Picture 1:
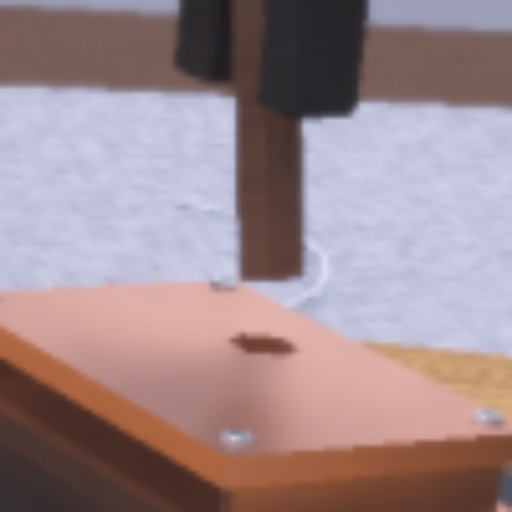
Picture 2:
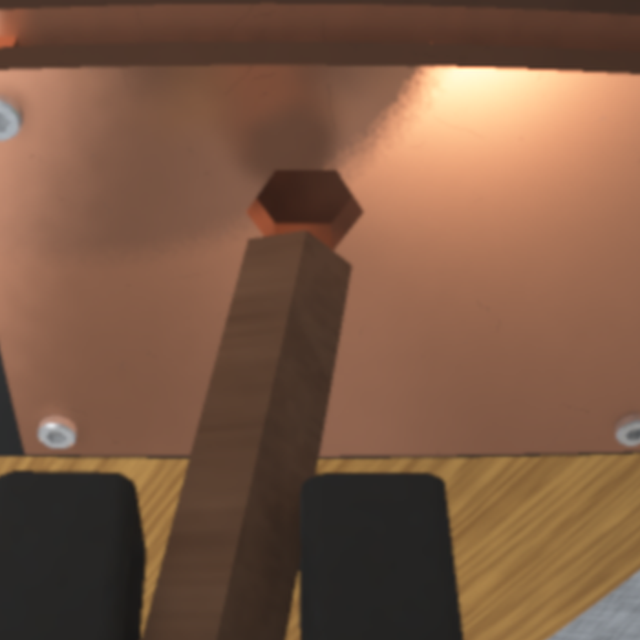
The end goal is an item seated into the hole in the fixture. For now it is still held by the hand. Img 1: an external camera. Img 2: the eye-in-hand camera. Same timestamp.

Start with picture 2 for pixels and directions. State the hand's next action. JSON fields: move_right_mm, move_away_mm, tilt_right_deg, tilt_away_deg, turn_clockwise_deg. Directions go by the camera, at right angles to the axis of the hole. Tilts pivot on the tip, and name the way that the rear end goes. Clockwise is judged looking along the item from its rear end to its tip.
{"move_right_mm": 1.4, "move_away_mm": 0.8, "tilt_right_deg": 10, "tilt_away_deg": -4, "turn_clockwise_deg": 19}
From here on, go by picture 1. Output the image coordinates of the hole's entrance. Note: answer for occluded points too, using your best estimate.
[263, 344]
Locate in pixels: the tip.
[271, 276]
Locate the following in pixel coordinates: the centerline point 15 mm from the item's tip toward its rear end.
[270, 187]
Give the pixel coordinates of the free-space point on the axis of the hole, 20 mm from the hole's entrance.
[279, 229]
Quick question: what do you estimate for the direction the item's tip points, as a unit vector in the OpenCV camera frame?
[0.04, 0.92, 0.38]
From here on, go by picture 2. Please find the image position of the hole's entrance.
[305, 211]
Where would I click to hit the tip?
[294, 272]
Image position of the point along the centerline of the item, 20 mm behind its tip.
[260, 423]
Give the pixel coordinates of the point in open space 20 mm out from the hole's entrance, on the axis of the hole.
[310, 334]
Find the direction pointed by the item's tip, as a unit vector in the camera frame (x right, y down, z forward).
[0.17, -0.72, 0.67]
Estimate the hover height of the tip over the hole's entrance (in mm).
11.5 mm
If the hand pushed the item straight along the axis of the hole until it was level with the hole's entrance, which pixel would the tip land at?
[292, 206]
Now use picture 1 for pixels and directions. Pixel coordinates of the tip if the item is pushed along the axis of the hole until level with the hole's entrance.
[262, 342]
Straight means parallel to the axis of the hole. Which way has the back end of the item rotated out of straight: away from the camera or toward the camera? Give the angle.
Away from the camera, 5°
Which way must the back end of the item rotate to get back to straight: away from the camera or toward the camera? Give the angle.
Toward the camera, 5°
